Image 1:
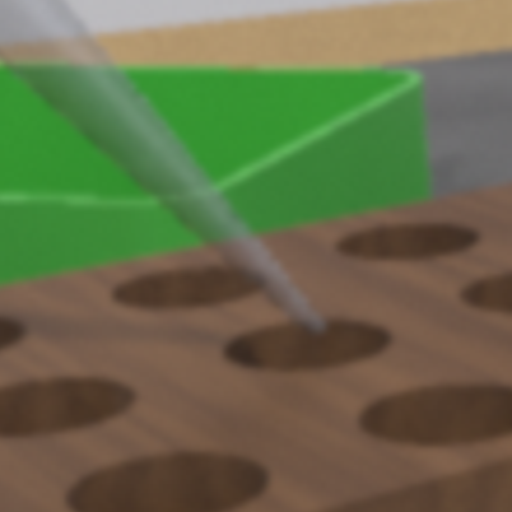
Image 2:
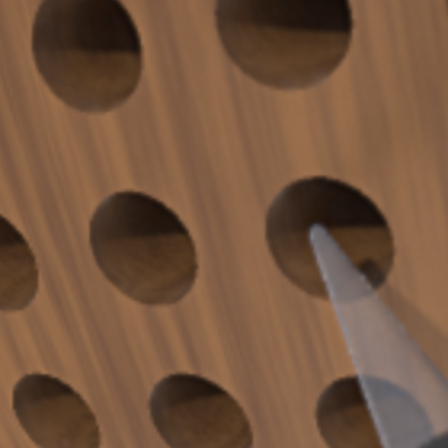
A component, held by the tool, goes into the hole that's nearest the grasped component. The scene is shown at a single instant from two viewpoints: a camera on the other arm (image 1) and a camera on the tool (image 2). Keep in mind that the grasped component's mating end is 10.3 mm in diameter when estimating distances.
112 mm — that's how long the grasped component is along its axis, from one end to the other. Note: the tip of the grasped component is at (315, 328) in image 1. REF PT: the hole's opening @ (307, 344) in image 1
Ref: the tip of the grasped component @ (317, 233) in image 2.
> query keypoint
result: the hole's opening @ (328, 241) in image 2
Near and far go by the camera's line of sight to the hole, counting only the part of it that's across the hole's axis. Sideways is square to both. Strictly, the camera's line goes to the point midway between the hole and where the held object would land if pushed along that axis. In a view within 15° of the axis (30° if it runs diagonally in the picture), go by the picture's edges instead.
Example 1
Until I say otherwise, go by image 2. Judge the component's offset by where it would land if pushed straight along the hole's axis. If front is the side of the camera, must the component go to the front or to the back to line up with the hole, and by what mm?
To the back, 1.5 mm.
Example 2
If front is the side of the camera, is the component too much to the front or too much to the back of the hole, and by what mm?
Too much to the front, 1.5 mm.
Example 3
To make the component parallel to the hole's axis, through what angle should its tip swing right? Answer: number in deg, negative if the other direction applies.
26.2
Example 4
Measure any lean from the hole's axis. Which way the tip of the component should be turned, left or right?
It should be turned to the right.
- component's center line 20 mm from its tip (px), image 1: (187, 193)
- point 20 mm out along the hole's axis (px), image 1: (286, 155)
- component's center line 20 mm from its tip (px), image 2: (358, 306)
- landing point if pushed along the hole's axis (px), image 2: (324, 225)
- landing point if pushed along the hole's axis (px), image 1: (318, 349)
